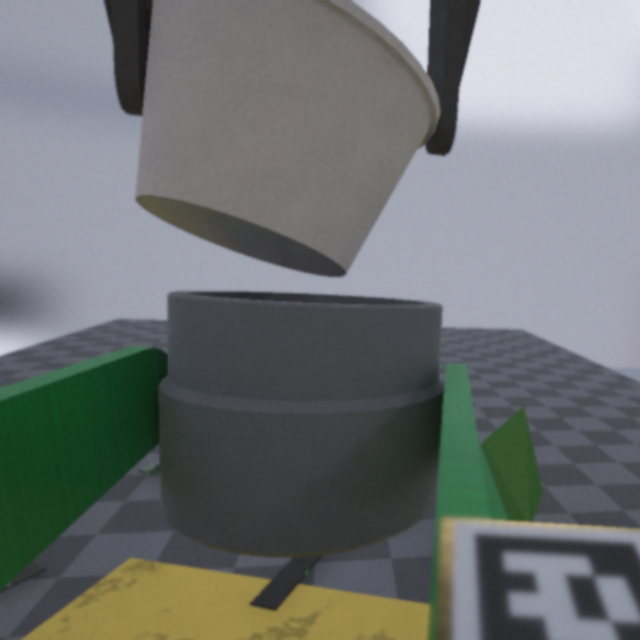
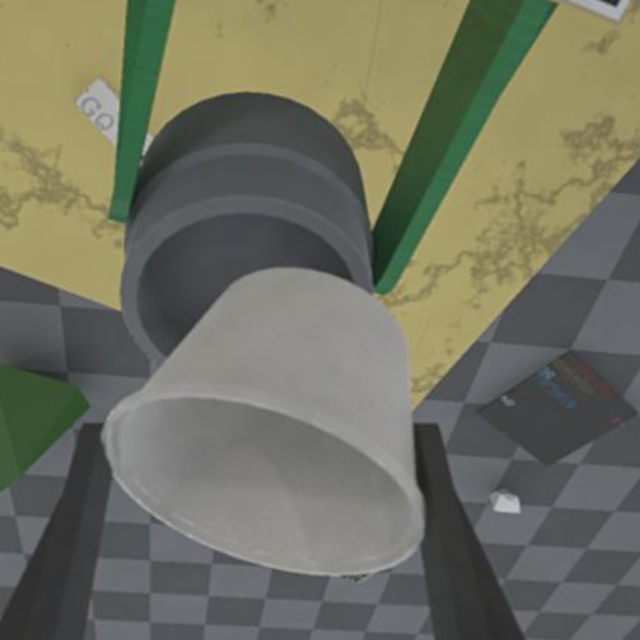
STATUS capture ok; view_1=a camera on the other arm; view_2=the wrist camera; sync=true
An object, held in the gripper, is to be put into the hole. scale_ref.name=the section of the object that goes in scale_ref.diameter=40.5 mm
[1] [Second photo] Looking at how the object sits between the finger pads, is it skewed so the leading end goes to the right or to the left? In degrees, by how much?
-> 16° right
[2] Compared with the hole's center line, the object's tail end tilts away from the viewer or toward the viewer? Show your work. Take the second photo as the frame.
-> If it were straight, the object would be seen about 42° from end-on
It's seen about 50° from end-on
Its tail end leans 50 - 42 = 8° away from the viewer, so its leading end points toward the viewer
So: away
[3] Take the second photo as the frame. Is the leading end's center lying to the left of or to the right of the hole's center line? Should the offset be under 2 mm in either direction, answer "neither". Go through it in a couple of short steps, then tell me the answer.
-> Leading end at [309, 343], hole at [247, 309]
Gap along the axis ≈ 10.5 mm
Pushed straight in, it lands at [307, 310]
Its miss has a component of 60.5 px to the right
Scale that way ≈ 4.66 px/mm
Offset = 60.5 / 4.66 = 13.0 mm
So: right
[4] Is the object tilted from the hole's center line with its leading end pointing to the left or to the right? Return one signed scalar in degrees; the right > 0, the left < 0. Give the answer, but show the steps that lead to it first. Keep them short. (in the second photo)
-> Leading end at [309, 343]
30 mm back along its center line: [268, 464]
If it were straight, that would be at [315, 458]
The difference has a component of 46.9 px to the left
At about 5.6 px/mm, that's 46.9 / 5.6 = 8.4 mm
Its tail end leans asin(8.4 / 30) = 16° that way, so its leading end points to the right
So: 16
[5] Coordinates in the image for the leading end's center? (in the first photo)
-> [247, 241]
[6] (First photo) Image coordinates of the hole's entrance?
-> [313, 297]
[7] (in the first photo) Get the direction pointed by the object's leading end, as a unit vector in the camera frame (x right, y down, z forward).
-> [-0.28, 0.96, -0.09]
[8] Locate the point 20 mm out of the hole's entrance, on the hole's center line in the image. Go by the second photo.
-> [244, 375]
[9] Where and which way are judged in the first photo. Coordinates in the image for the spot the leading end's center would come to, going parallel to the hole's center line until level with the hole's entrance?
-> [247, 294]
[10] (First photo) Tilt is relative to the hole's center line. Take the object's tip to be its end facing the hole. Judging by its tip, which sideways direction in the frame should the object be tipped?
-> Right
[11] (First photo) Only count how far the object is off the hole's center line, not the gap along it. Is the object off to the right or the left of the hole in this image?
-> The left
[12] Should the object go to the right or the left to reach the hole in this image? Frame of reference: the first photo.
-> The right
